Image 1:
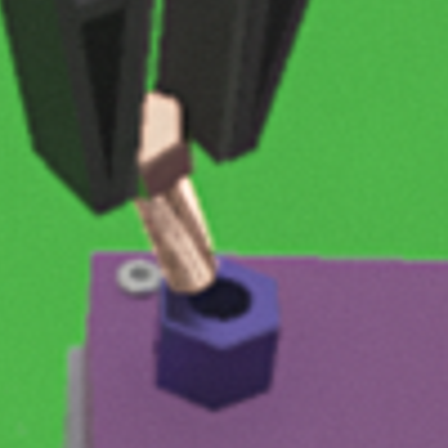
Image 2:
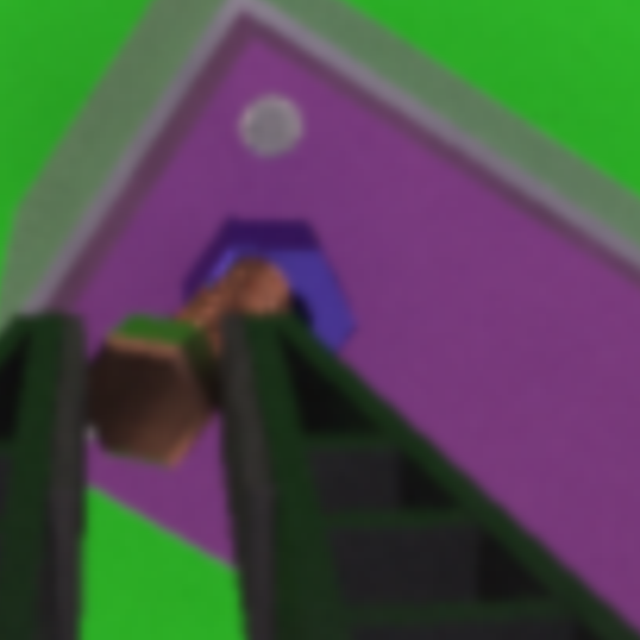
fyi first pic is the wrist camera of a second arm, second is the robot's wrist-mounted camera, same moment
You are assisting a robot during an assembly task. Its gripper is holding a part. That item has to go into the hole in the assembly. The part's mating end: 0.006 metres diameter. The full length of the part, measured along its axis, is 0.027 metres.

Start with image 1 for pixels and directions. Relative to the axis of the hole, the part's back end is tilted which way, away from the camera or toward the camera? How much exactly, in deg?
toward, 15°

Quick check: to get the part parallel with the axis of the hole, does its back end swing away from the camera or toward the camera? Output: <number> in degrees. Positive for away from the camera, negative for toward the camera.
+15

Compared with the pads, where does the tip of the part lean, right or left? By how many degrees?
right, 21°

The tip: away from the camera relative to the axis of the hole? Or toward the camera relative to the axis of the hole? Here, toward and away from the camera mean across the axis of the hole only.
away

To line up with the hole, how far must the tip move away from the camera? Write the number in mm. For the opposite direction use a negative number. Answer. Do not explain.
-2
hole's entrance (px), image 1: (220, 298)
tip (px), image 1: (191, 271)
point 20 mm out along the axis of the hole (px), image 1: (238, 159)
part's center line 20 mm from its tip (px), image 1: (151, 167)
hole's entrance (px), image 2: (271, 324)
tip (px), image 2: (255, 289)
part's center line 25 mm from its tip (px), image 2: (148, 393)
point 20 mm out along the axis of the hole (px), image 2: (290, 405)
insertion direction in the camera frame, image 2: [-0.08, -0.22, 0.97]
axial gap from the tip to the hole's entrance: 2 mm
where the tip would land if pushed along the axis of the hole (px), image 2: (253, 283)
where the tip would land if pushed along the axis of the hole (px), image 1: (189, 283)
